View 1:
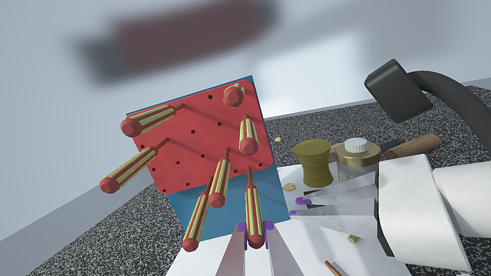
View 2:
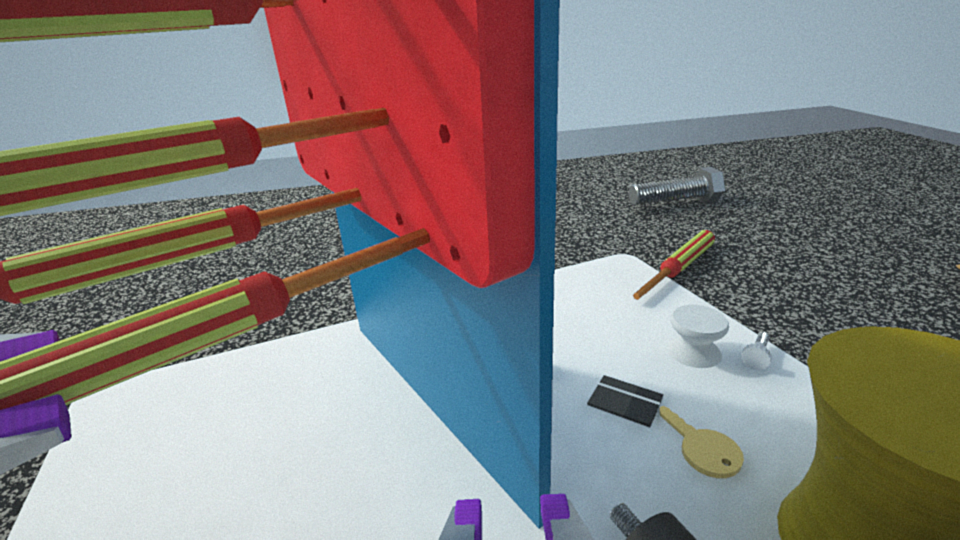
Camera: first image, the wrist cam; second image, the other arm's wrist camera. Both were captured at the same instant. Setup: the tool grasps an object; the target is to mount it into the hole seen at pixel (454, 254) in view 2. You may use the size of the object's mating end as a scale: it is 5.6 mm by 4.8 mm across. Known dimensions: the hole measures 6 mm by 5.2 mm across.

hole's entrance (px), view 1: (260, 164)
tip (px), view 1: (249, 167)
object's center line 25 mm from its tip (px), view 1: (250, 177)
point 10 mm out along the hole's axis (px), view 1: (261, 168)
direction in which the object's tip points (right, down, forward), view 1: [-0.03, -0.35, 0.93]
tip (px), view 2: (426, 235)
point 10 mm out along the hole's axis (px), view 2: (425, 264)
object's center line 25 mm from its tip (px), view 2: (353, 262)
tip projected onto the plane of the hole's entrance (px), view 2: (427, 235)
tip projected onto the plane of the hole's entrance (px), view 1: (249, 167)
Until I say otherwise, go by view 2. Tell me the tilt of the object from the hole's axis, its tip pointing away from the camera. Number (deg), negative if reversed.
-1
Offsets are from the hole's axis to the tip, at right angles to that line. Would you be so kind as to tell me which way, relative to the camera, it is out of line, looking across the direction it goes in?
Away from the camera
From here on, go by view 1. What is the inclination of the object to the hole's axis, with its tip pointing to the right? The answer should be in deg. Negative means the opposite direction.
-1
